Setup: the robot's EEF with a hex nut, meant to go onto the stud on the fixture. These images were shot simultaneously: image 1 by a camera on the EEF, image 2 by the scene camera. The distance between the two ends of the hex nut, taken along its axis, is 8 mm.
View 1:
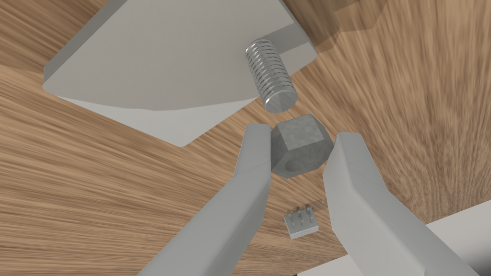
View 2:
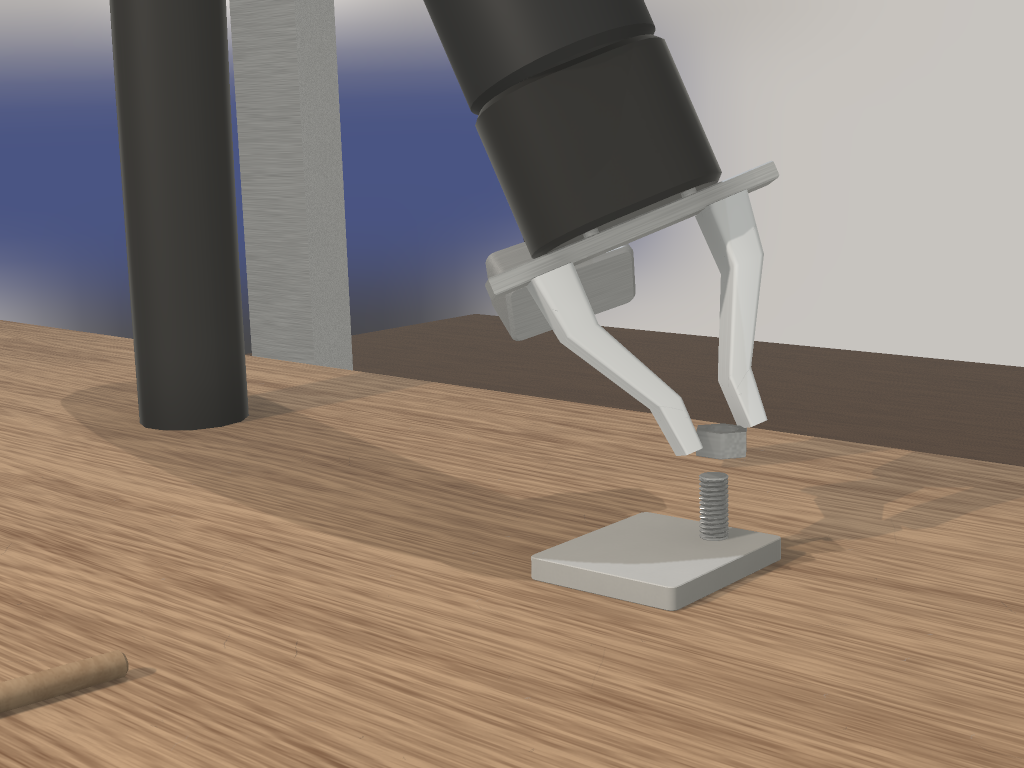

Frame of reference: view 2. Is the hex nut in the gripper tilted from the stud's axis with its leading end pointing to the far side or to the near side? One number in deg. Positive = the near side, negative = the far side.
2
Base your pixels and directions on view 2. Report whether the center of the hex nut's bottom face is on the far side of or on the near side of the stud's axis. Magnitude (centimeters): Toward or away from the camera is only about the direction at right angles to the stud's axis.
Near side, 0.39 cm
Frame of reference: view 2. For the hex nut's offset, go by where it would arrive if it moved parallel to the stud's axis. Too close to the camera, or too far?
Too close.
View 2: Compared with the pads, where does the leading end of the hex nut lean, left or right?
Left
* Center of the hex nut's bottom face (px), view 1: (292, 134)
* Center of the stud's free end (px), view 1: (281, 102)
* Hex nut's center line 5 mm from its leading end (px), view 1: (299, 149)
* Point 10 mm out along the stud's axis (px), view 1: (293, 131)
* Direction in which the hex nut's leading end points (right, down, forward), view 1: [-0.29, -0.80, 0.53]
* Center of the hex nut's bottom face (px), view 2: (721, 453)
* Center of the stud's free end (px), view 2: (713, 475)
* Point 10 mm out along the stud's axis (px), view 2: (713, 445)
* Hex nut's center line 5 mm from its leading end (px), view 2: (721, 439)
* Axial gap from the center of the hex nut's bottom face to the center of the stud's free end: 0.81 cm
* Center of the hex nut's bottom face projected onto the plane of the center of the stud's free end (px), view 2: (721, 478)
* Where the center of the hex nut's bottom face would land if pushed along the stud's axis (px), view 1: (282, 112)
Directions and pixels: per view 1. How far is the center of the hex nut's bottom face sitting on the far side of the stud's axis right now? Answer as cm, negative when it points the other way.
0.46
